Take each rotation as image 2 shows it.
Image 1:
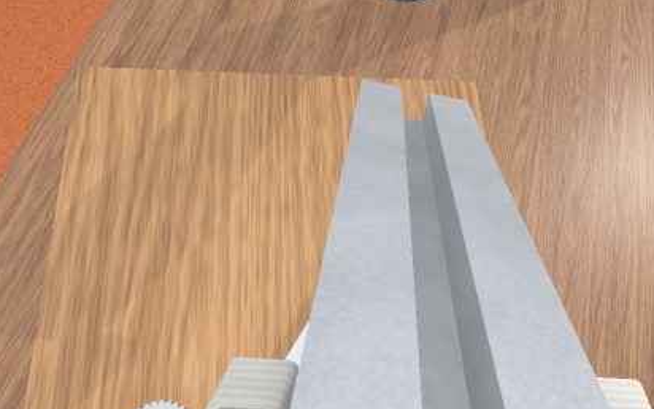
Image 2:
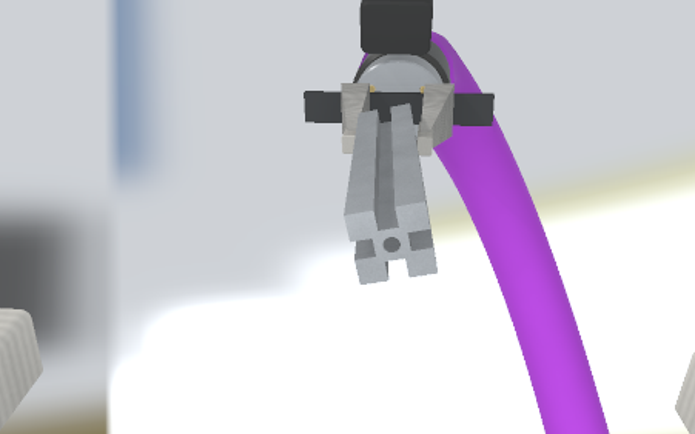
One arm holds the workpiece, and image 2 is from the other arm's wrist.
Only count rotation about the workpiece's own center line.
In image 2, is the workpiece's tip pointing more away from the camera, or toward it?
Toward

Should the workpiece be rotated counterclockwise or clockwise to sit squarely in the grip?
Clockwise
